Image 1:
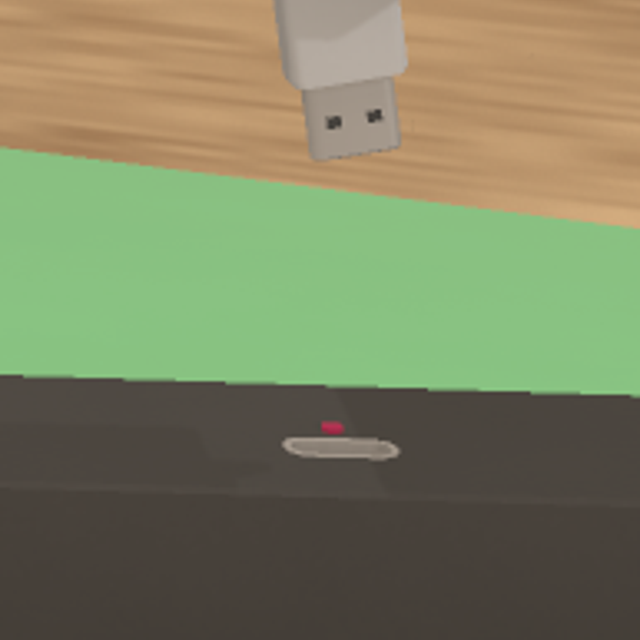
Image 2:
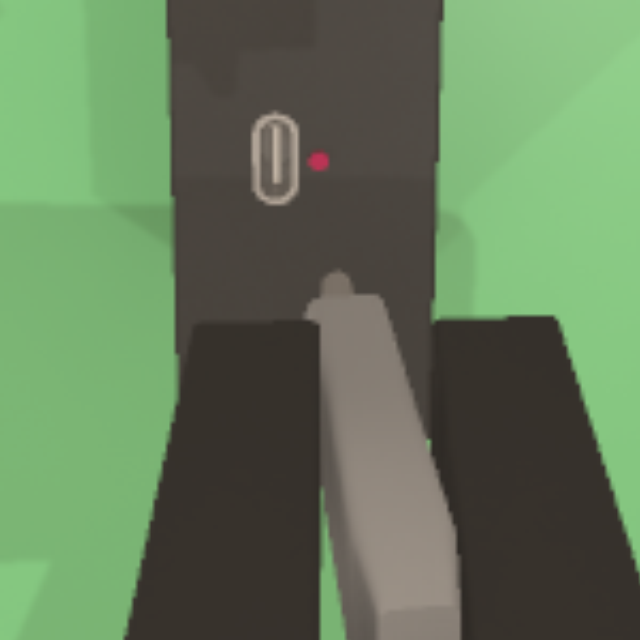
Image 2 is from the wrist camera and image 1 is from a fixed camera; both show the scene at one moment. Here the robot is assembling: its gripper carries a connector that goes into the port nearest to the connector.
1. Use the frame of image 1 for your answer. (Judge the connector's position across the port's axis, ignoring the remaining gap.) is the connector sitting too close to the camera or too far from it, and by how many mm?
too far from the camera, 5.9 mm
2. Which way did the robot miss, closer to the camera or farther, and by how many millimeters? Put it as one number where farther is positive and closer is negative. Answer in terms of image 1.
+5.9 mm
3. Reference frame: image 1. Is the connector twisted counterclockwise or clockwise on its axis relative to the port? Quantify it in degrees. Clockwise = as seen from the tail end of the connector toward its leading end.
1° counterclockwise
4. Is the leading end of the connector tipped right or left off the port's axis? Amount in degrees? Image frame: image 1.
12° right
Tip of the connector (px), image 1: (356, 153)
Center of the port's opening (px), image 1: (341, 448)
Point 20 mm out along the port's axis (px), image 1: (361, 233)
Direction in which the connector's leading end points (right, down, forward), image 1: [0.15, 0.97, 0.16]
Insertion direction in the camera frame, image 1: [-0.06, 0.97, 0.24]
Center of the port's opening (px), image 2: (275, 159)
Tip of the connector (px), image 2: (336, 317)
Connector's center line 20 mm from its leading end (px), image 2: (364, 436)
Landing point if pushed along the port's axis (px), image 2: (334, 161)
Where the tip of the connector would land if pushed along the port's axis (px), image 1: (331, 423)
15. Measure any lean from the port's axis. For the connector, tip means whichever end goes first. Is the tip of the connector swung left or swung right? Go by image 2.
It's swung left.
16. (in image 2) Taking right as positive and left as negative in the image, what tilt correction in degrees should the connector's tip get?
5°
